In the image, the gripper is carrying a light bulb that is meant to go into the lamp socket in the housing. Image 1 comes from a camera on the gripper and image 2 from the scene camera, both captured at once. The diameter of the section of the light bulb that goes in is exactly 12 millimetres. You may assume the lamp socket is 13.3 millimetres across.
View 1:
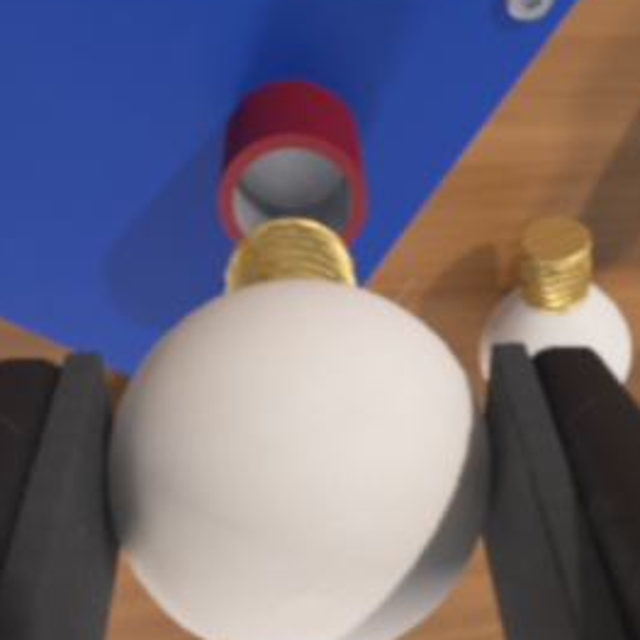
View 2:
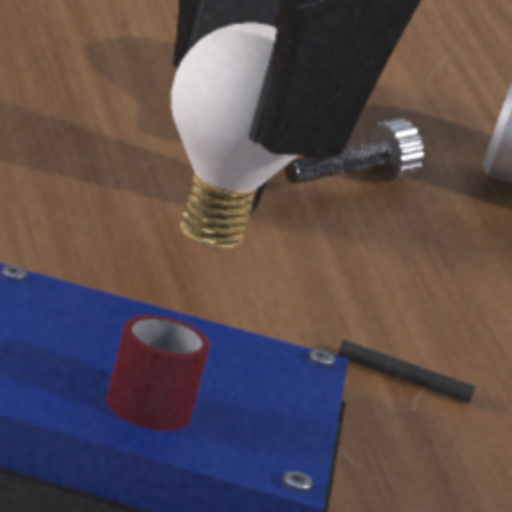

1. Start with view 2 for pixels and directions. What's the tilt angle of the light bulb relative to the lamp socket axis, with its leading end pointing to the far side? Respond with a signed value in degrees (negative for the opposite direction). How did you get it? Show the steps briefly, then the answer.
Leading end at [210, 235]
30 mm back along its center line: [250, 87]
If it were straight, that would be at [249, 85]
The difference has a component of 0.9 px to the near side
At about 1.69 px/mm, that's 0.9 / 1.69 = 0.5 mm
Its rear end leans asin(0.5 / 30) = 1° that way, so its leading end points to the far side
Answer: 1
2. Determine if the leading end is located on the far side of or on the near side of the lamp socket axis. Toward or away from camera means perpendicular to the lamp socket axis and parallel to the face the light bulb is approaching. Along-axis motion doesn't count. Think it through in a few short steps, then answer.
View 2: leading end at [210, 235], lamp socket at [167, 336]
View 1: leading end at [290, 271], lamp socket at [292, 204]
Let g be the gap along the axis, d the offset away from view 2's camera, and s the offset to the right in view 2
s ≈ 3.2 mm
In view 2 it looks 20.3 mm out along the axis: 0.9 g + 0.43 d = 20.3
In view 1 it looks -0.4 mm across the axis (right is positive): -0.87 d + 0.5 s = -0.4
Solving: g = 21.5 mm, d = 2.3 mm
Answer: far side
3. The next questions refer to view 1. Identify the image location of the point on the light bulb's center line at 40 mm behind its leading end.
[308, 600]
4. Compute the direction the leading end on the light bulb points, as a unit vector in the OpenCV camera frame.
[-0.07, -0.61, 0.79]
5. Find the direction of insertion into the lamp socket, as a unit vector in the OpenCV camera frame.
[-0.05, -0.61, 0.79]
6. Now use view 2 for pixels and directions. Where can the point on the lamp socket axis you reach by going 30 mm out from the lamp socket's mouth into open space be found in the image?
[203, 193]
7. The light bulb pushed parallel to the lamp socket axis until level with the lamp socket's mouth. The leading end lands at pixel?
[184, 335]
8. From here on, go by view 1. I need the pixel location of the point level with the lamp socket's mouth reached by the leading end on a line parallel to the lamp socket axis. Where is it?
[288, 171]
